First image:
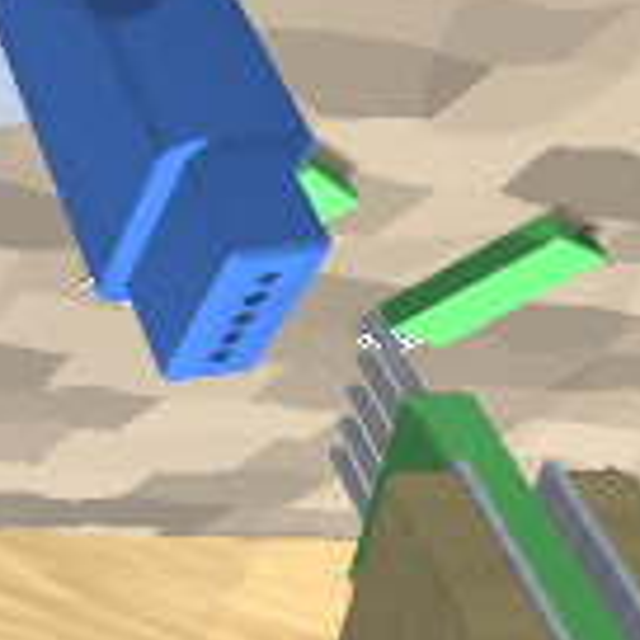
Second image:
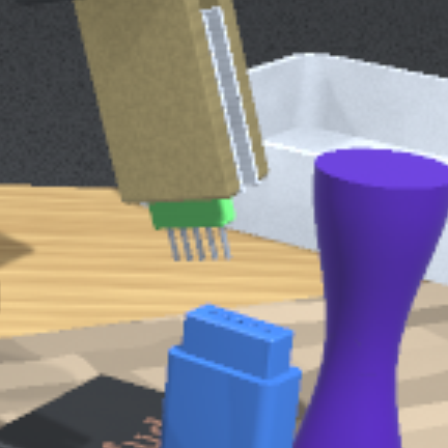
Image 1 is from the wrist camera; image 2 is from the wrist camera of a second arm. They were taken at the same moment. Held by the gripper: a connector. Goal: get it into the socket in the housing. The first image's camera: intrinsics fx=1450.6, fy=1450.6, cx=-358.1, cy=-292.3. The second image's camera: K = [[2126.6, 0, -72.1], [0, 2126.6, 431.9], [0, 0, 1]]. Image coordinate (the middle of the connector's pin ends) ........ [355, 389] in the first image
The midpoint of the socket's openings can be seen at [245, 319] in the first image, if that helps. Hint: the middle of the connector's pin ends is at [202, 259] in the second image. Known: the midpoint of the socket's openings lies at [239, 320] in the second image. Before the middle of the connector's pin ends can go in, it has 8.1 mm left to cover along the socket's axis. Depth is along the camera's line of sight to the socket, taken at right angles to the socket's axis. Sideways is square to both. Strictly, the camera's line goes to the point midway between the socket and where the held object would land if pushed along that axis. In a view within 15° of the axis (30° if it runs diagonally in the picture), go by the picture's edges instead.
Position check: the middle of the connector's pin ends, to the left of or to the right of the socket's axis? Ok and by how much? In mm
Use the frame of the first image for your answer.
4.0 mm right
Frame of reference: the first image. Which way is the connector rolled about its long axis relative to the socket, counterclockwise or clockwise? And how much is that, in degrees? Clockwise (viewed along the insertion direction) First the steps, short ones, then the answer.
Across its tip, its midline runs from [347, 389] to [364, 389]
Matched to the socket, that would run from [347, 389] to [364, 389]
So it's rolled about 0°
=> 0°
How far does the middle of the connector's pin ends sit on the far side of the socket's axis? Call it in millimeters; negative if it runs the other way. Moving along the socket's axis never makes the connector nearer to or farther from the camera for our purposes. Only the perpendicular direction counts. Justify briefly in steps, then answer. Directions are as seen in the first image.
The first image: tip at [355, 389], socket at [245, 319]
The second image: tip at [202, 259], socket at [239, 320]
Let g be the gap along the axis, d the offset away from the first image's camera, and s the offset to the right in the first image
s ≈ 4.0 mm
In the first image it looks 5.0 mm out along the axis: 0.93 g + 0.36 d - 0.01 s = 5.0
In the second image it looks -6.8 mm across the axis (right is positive): 1.0 d + 0.06 s = -6.8
Solving: g = 8.1 mm, d = -7.0 mm
=> -7.0
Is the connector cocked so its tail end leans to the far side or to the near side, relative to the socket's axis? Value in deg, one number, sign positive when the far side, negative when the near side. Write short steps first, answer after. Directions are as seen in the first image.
If it were straight, the connector would be seen about 72° from end-on
It's seen about 54° from end-on
Its tail end leans 72 - 54 = 18° to the near side, so its tip points to the far side
=> -18
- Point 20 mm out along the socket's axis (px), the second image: [252, 200]
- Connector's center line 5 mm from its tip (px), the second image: [195, 230]
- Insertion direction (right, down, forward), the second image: [-0.05, 0.92, 0.40]
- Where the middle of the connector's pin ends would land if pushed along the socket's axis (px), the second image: [197, 307]
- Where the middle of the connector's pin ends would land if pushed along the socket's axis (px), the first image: [288, 254]
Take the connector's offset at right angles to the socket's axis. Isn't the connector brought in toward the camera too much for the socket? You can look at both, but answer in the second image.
No
